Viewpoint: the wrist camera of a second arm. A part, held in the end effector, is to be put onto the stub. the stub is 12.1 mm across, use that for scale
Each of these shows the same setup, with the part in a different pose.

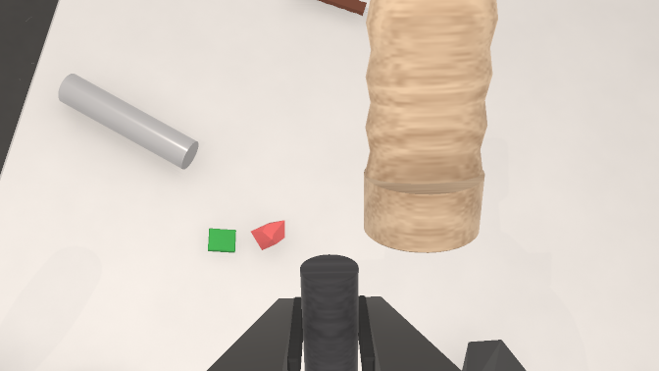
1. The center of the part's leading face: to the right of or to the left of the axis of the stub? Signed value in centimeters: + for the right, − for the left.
1.72
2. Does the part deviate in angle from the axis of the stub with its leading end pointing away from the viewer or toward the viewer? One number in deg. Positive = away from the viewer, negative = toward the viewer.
0
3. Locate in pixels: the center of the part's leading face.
(420, 227)

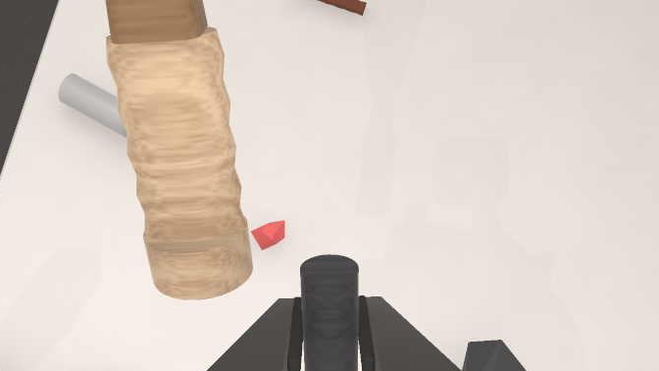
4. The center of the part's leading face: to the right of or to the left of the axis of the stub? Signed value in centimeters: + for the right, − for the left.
-2.56
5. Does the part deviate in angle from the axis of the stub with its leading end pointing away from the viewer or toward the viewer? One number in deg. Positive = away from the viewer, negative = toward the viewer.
2
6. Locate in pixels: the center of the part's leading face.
(203, 273)

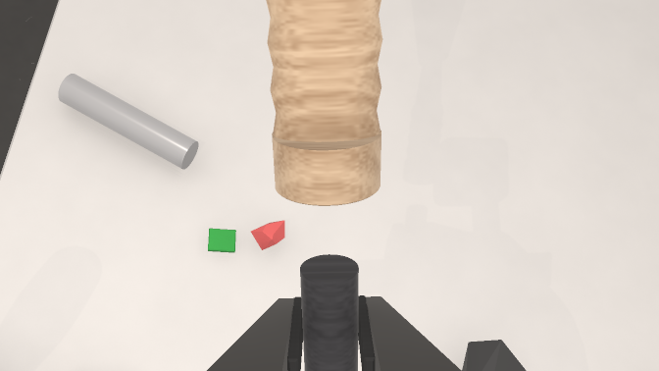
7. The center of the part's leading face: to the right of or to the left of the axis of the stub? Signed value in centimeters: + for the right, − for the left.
0.00
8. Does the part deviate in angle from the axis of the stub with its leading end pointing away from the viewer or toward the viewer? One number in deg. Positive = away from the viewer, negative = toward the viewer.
0
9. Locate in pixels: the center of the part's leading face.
(327, 185)

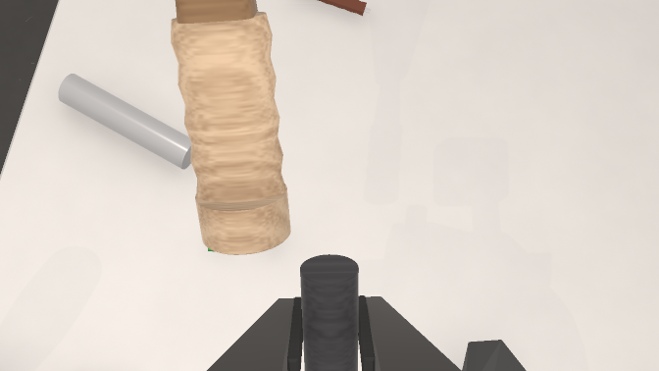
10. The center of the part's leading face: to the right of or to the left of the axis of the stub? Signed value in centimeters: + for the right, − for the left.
-1.73
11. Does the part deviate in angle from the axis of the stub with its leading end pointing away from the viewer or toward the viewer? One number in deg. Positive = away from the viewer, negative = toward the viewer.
0
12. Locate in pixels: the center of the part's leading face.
(246, 234)

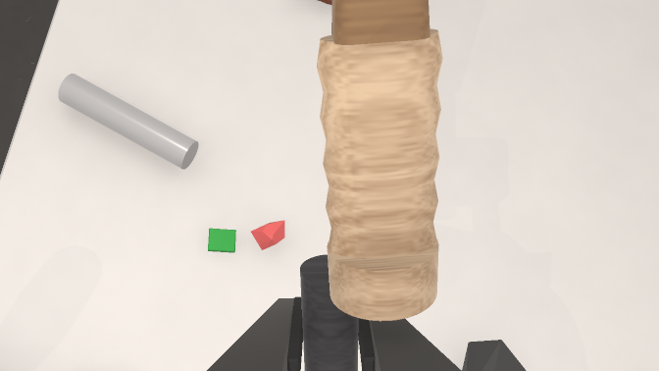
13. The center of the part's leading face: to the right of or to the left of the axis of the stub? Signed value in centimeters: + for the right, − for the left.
1.06
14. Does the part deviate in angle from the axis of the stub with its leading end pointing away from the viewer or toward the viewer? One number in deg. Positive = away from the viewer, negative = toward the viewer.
0
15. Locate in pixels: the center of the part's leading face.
(383, 292)

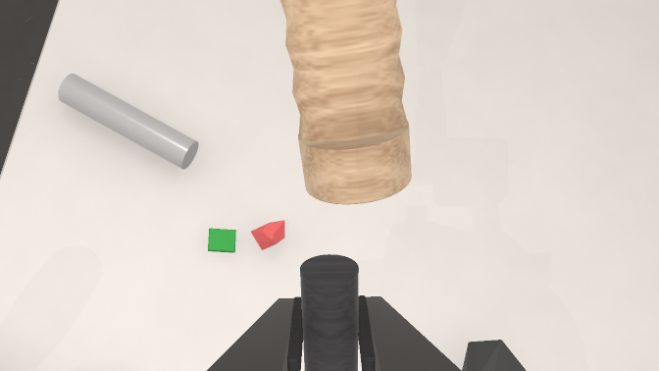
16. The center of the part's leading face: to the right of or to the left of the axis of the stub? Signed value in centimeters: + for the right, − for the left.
0.58
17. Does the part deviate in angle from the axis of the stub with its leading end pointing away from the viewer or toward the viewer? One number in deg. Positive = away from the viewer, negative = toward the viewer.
2
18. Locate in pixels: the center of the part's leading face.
(358, 181)

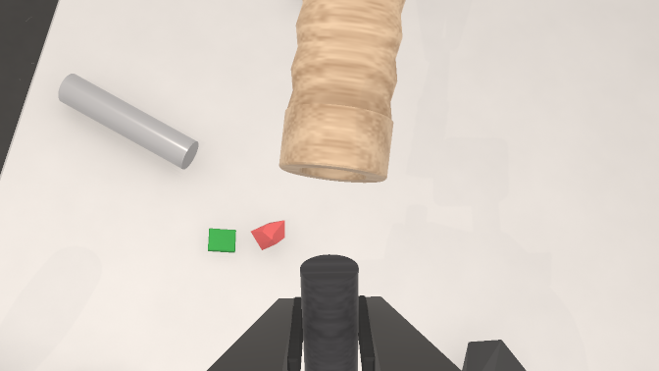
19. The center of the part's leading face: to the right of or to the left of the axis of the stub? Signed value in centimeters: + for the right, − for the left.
0.10
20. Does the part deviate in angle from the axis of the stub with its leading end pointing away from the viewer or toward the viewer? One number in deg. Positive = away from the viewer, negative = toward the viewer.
-28
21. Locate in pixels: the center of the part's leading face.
(332, 174)

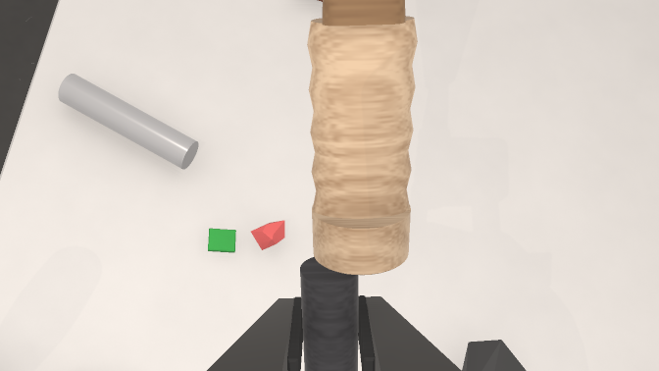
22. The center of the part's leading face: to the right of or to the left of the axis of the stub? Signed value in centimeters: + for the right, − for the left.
0.66
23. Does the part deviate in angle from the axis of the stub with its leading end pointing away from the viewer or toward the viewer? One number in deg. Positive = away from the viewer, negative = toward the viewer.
0
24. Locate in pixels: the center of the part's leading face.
(360, 252)
